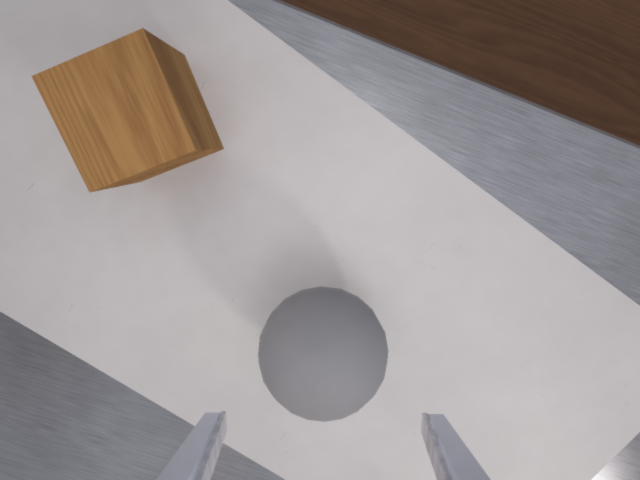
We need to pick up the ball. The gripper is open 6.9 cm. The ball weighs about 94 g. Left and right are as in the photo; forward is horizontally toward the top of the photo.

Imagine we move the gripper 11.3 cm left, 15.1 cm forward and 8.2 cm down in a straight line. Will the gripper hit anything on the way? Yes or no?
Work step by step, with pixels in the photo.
Path of the gripper's tip: (323, 421) to (82, 22)
Height above the table: 10.2 cm to 2.1 cm
After 13.0 cm, a finger hits the cube at (76, 154).
Answer: Yes
